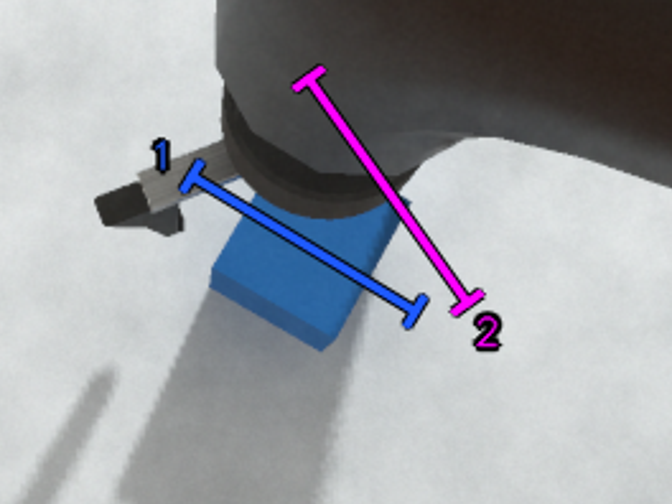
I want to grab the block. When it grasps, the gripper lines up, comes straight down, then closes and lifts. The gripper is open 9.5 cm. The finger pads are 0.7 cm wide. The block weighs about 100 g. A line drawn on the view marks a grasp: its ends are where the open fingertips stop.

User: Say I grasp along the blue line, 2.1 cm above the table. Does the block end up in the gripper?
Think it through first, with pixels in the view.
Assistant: Open fingertips: (191, 176) and (415, 311)
Way in: clear.
The fingers overlap it by 2.0 cm from their tips.
Width at the pads: 4.8 cm
Once gripped, the pads press on it head-on.
Weight: about 100 g
Center of mass: (306, 246), 0.1 cm horizontally from the middle of where it's gripped
The pads can hold that.
Answer: Yes
